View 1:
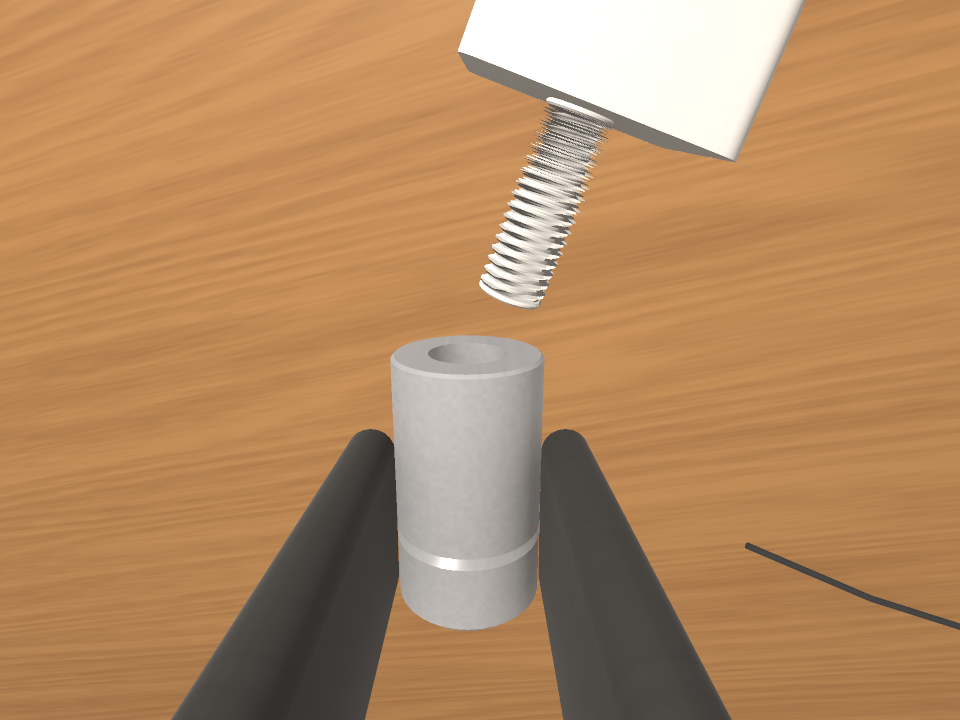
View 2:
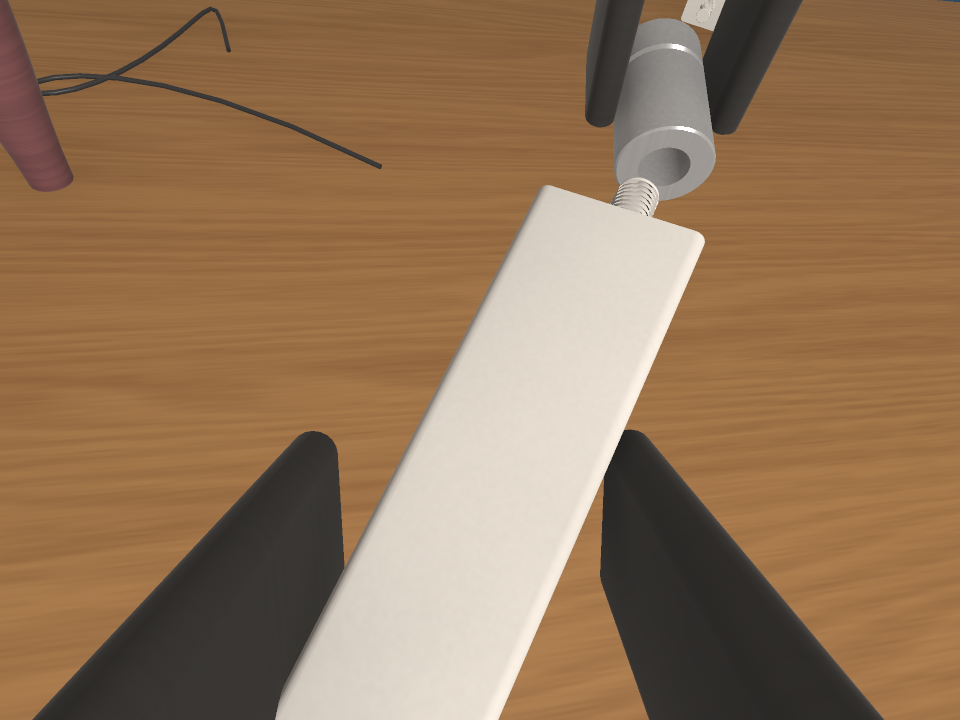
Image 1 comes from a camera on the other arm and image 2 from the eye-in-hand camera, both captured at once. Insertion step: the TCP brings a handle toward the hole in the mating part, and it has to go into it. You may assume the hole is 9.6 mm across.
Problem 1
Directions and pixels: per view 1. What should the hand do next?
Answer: Swing the handle's back end 20 degrees to the left and 7 degrees away from the viewer, pivoting on its tip. Shift the handle 4.9 mm to the left and 0.6 mm toward the viewer. Then push it straight in.
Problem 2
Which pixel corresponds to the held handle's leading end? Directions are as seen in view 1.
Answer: [509, 295]
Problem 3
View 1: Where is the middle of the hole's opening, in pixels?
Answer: [467, 352]
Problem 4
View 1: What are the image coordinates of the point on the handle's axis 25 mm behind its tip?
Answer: [596, 72]
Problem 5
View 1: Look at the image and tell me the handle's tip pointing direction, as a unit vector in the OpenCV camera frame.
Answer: [-0.34, 0.86, 0.38]
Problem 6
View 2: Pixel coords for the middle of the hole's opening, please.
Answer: [663, 167]
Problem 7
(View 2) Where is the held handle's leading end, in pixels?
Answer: [638, 194]
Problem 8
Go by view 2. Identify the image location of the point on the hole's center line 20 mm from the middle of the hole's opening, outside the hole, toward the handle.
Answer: [670, 250]
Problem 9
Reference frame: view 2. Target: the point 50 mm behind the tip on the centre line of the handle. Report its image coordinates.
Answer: [540, 403]
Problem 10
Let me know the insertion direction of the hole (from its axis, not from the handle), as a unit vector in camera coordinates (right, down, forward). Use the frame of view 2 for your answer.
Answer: [0.09, -0.88, 0.47]
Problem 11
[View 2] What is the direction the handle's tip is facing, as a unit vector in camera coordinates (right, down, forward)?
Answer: [0.42, -0.74, 0.53]
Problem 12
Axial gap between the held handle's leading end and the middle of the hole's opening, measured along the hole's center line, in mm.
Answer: 6.9 mm
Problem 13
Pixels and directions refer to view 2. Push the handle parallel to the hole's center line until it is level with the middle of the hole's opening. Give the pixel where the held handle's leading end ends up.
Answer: [637, 168]
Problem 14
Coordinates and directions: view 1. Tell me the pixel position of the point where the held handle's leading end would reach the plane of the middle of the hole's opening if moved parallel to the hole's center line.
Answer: [508, 351]
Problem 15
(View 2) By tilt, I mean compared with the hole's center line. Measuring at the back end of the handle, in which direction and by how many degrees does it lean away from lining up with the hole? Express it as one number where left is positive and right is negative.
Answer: +17°
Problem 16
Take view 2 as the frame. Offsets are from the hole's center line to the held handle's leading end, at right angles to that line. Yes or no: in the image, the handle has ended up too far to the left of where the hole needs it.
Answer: Yes
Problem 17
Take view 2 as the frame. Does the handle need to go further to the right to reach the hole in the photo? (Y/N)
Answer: Y
